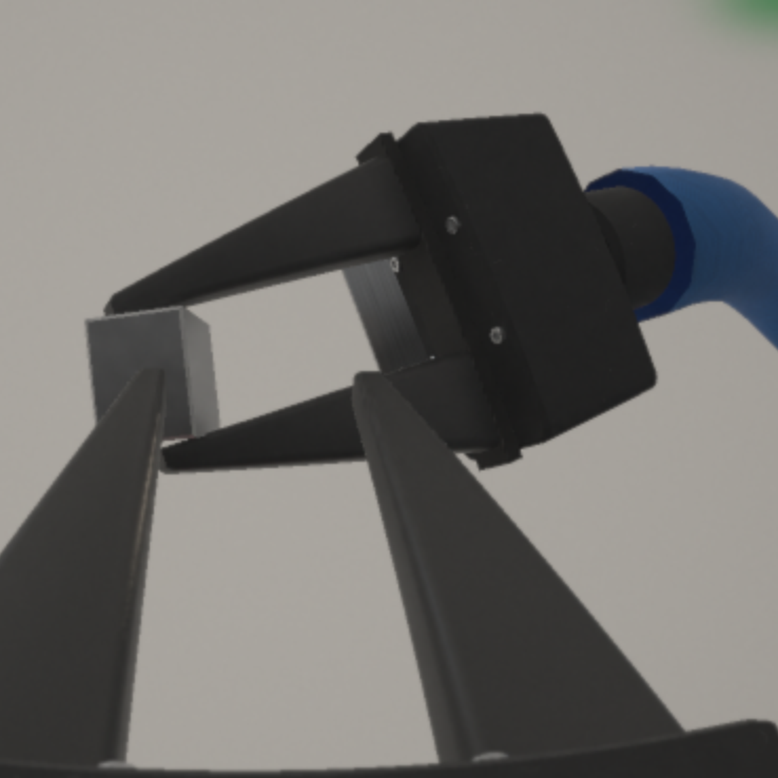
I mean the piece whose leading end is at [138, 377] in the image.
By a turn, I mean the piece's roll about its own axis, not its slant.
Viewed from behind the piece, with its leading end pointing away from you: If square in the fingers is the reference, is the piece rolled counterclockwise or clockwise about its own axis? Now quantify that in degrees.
Counterclockwise, 14°
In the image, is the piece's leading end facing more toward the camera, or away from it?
Toward
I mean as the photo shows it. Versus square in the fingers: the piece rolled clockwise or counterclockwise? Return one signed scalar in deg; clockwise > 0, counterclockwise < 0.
14
